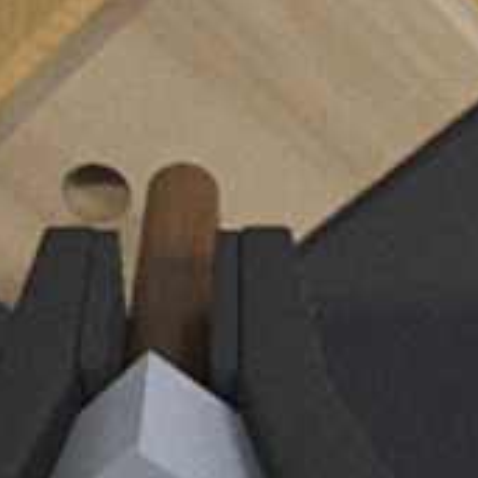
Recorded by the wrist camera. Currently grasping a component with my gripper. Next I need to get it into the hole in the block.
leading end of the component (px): (182, 195)
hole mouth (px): (95, 195)
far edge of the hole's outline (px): (92, 224)
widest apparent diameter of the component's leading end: 74 px
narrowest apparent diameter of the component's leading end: 64 px
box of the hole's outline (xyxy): [60, 165, 130, 224]
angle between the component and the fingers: 8.9°
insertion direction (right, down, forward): [0.00, -0.56, 0.83]
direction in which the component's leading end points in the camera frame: [0.00, -0.53, 0.85]
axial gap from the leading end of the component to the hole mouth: 10.1 mm
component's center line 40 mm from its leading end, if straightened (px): (162, 470)
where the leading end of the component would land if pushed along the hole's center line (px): (186, 147)
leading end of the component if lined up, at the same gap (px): (85, 244)

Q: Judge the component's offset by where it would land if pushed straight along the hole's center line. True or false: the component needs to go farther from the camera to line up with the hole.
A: True

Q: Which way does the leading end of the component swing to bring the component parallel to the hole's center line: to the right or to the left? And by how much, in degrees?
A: left, 0.6°

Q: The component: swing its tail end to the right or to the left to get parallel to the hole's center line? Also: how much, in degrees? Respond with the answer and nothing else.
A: right, 0.6°

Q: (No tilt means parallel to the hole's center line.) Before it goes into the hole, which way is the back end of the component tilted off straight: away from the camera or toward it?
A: The back end is tilted 2.4° toward the camera.

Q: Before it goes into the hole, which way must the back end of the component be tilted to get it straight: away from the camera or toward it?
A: The back end must be tilted 2.4° away from the camera.

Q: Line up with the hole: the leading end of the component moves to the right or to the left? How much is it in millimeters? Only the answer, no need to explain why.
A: left, 9.5 mm
